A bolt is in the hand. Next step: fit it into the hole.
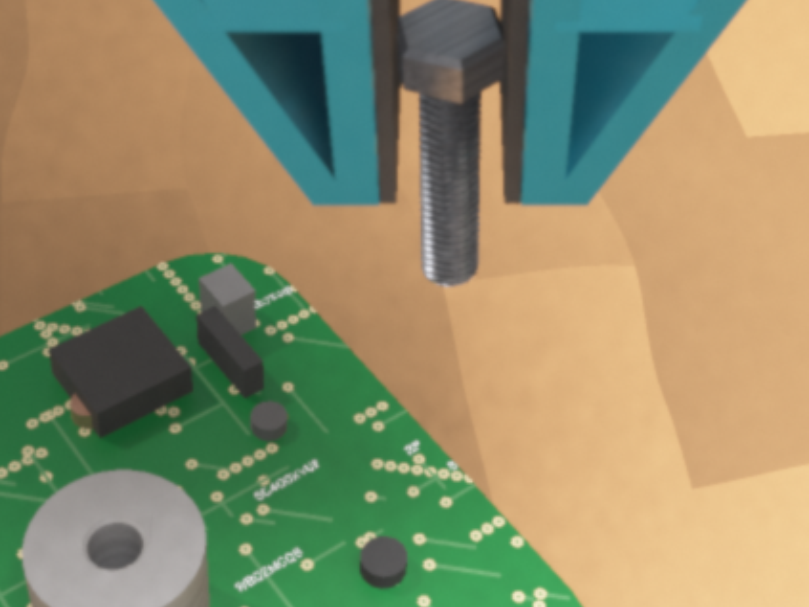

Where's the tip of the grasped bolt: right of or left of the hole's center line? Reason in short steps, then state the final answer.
Leading end at (450, 267), hole at (114, 543)
Gap along the axis ≈ 34.0 mm
Pushed straight in, it lands at (417, 549)
Its miss has a component of 302.8 px right
Scale that way ≈ 12.12 px/mm
Offset = 302.8 / 12.12 = 25.0 mm
=> right

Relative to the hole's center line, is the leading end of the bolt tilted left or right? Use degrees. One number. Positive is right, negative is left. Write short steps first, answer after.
Leading end at (450, 267)
20 mm back along its center line: (450, 33)
If it were straight, that would be at (477, 31)
The difference has a component of 27.2 px left
At about 16.82 px/mm, that's 27.2 / 16.82 = 1.6 mm
Its back end leans asin(1.6 / 20) = 5° that way, so its leading end points right
=> 5
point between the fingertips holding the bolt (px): (450, 131)
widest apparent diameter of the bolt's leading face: 58 px
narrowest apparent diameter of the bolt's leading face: 42 px
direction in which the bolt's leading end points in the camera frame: [0.00, 0.71, 0.70]
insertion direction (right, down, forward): [-0.08, 0.72, 0.69]
